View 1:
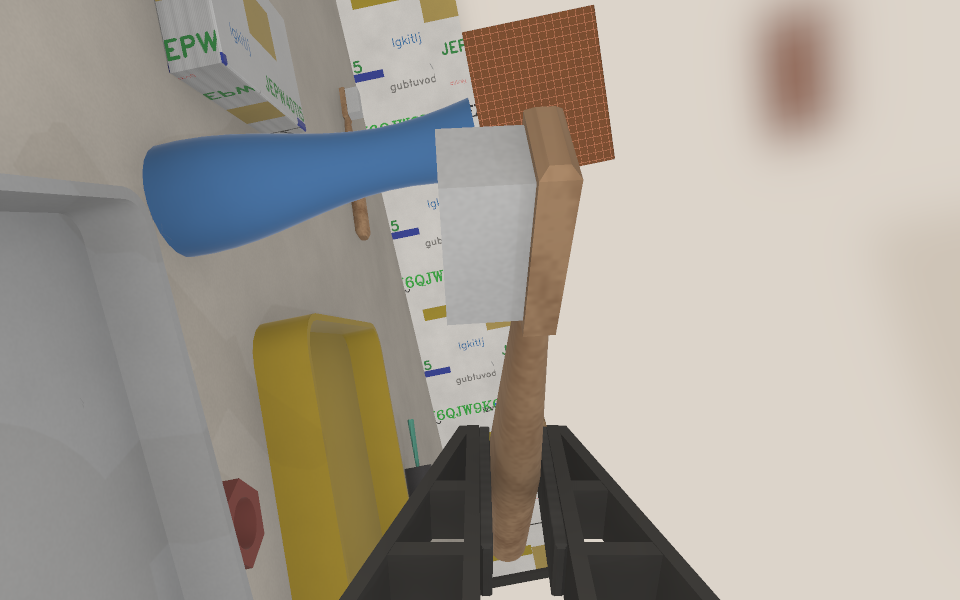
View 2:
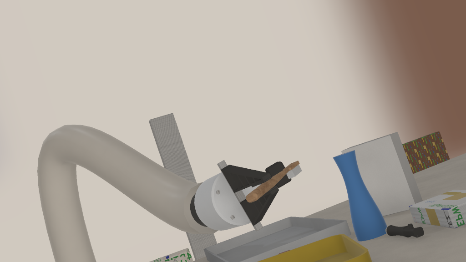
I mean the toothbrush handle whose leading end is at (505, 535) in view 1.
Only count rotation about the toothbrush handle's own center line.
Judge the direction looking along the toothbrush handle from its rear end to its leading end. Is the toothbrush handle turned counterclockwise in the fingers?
yes

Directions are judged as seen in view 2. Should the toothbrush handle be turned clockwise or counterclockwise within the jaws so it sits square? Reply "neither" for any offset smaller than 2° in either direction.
counterclockwise
